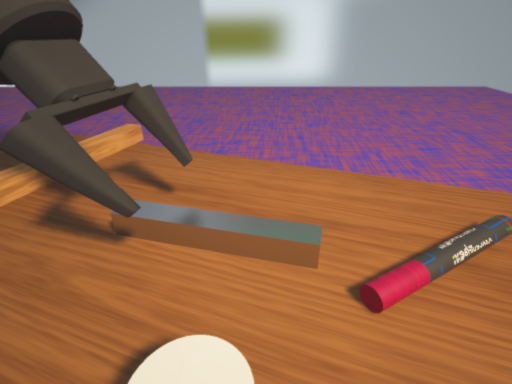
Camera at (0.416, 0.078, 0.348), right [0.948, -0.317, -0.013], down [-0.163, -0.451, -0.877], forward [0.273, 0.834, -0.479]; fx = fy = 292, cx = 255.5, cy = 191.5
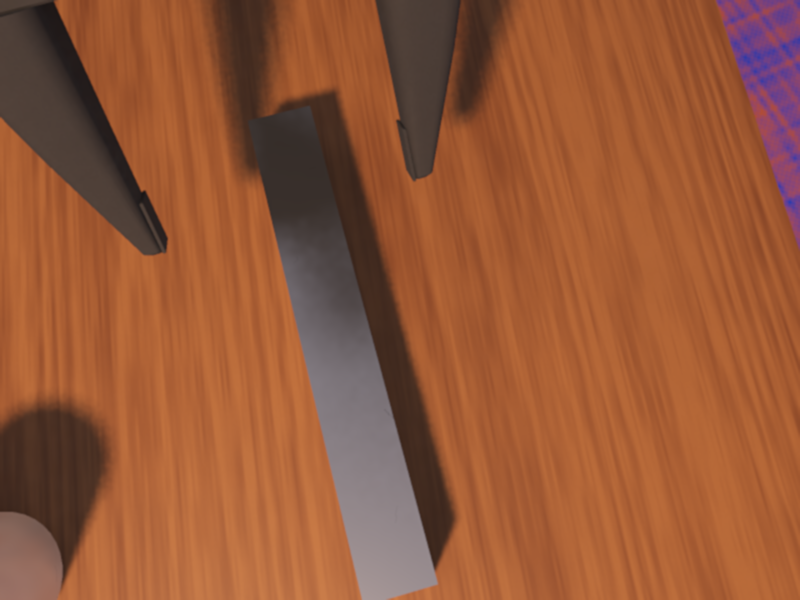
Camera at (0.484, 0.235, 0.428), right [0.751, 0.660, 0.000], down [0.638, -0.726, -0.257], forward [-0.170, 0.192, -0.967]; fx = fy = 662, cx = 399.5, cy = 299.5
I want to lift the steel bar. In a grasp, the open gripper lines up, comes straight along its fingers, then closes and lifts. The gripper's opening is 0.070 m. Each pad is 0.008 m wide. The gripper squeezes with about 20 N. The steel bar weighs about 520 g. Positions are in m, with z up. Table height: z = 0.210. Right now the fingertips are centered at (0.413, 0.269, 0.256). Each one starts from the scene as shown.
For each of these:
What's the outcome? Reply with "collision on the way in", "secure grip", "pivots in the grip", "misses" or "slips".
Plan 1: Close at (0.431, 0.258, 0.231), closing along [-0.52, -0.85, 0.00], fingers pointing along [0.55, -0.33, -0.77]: secure grip
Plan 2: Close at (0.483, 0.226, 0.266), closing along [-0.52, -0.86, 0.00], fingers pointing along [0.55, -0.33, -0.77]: misses
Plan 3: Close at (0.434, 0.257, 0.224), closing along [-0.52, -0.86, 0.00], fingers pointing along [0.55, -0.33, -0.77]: secure grip
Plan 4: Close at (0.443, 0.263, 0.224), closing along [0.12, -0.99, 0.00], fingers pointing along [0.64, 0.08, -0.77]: slips
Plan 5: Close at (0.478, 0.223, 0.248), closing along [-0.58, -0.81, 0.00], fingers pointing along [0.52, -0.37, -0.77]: misses
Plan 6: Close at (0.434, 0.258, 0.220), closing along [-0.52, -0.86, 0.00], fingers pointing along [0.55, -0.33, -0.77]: secure grip
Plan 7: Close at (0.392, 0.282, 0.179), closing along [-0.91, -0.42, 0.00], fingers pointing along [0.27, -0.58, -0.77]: collision on the way in
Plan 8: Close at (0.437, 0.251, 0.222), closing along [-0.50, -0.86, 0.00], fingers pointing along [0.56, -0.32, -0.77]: secure grip
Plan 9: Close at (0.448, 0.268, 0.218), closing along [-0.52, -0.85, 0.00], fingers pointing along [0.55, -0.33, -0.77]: secure grip
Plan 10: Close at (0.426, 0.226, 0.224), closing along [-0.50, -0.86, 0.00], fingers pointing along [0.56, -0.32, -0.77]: collision on the way in
